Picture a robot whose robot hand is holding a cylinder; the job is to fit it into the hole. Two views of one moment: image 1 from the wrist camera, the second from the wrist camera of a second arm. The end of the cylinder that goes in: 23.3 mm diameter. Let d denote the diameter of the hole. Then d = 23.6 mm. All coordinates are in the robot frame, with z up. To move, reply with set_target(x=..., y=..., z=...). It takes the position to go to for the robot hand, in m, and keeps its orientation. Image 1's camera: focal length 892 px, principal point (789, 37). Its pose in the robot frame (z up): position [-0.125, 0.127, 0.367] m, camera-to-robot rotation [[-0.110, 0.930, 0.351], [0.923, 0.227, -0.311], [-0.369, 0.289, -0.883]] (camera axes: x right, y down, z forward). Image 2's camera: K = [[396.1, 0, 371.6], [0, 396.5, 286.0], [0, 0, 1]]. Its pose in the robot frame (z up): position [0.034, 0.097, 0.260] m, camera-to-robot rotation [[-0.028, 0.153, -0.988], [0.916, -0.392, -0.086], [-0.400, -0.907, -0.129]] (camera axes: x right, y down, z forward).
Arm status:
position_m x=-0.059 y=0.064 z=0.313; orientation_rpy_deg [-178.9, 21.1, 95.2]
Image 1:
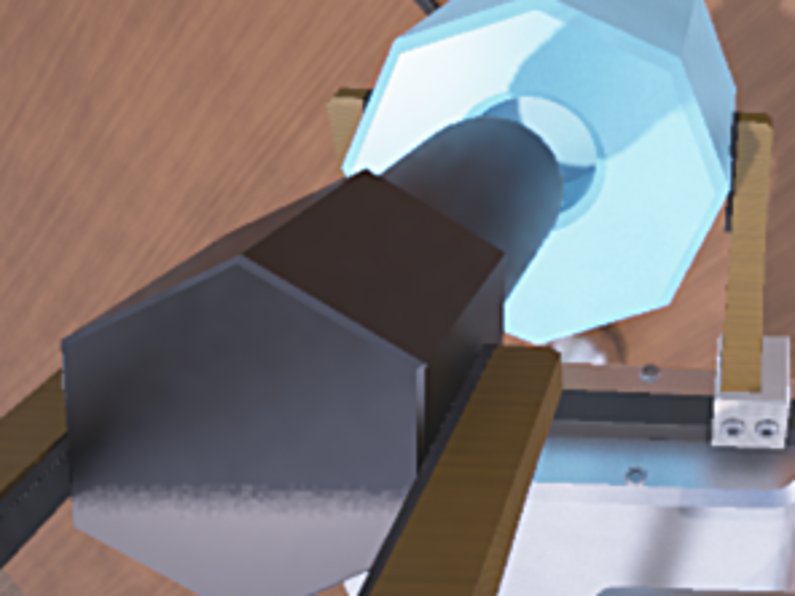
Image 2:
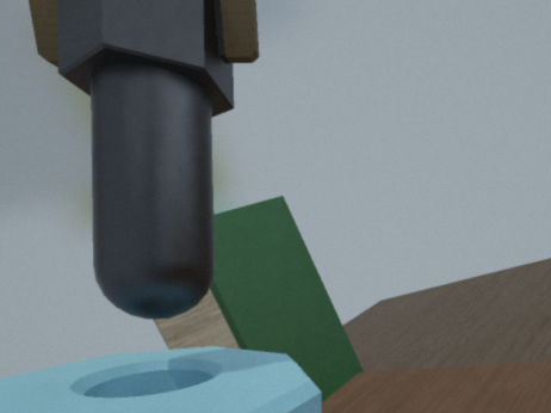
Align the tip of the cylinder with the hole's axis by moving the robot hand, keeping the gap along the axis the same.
set_target(x=-0.055, y=0.065, z=0.313)
